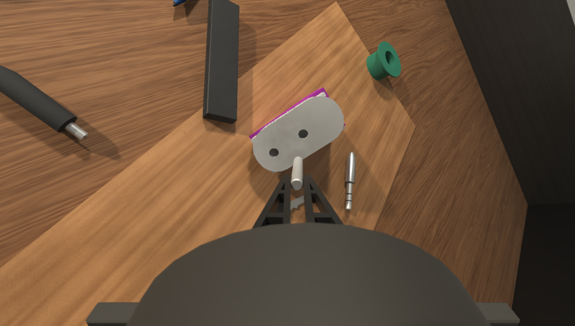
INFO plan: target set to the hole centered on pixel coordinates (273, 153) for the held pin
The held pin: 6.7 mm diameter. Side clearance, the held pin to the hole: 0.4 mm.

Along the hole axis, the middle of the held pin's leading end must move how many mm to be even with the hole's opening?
Can't tell exactly from nearly end-on: roughly 6 to 27 mm. A side view would settle it.
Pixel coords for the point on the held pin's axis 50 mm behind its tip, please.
(296, 182)
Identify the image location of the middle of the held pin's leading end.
(298, 160)
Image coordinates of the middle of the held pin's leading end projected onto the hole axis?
(273, 156)
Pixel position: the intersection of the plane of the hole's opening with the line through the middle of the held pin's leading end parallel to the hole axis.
(297, 157)
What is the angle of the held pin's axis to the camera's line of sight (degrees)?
13.8°
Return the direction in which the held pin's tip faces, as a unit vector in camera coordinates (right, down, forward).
[0.04, -0.25, 0.97]
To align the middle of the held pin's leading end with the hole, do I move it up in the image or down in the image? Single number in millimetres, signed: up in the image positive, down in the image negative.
3.6
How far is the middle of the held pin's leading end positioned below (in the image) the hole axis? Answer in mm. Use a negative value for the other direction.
3.6
